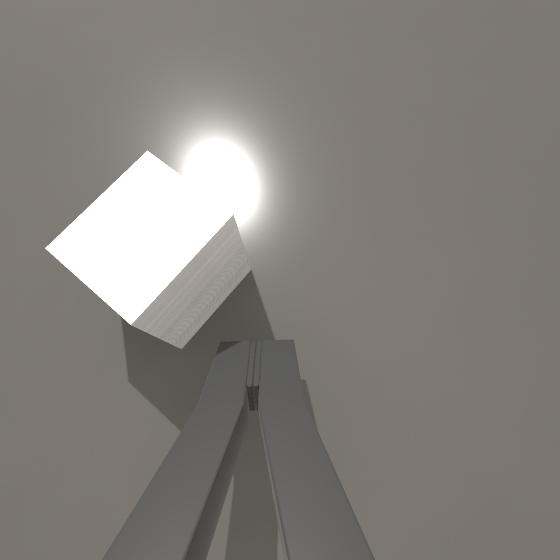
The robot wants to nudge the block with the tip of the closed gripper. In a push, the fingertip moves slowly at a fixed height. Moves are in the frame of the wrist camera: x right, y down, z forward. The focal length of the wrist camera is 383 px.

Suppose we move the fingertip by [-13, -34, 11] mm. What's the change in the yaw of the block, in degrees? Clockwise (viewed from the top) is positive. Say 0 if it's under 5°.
-29
